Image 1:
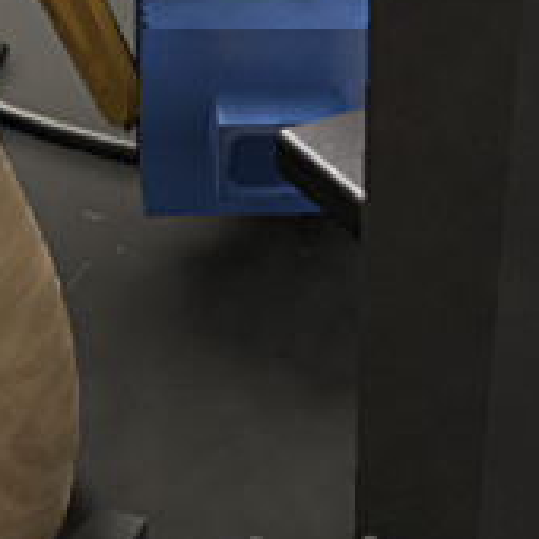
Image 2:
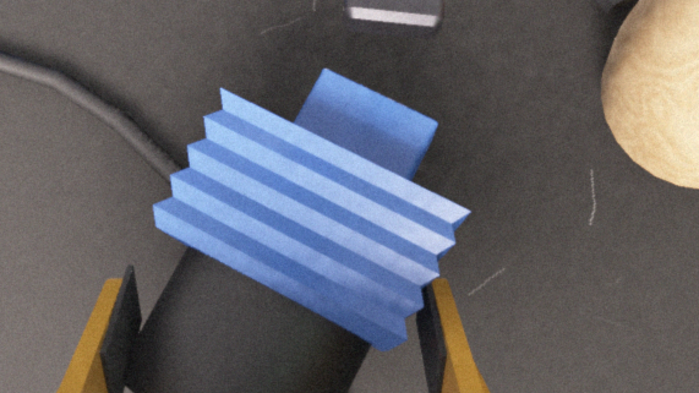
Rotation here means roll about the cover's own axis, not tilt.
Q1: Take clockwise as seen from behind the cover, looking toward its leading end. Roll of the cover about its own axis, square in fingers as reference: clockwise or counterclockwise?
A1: counterclockwise
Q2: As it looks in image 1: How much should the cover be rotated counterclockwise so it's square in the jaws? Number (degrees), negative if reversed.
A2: +4
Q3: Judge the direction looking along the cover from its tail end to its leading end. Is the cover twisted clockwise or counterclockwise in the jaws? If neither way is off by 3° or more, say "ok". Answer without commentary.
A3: counterclockwise
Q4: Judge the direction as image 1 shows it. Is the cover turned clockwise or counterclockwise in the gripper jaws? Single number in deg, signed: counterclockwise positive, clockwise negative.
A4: -4
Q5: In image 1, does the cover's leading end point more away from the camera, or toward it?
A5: toward
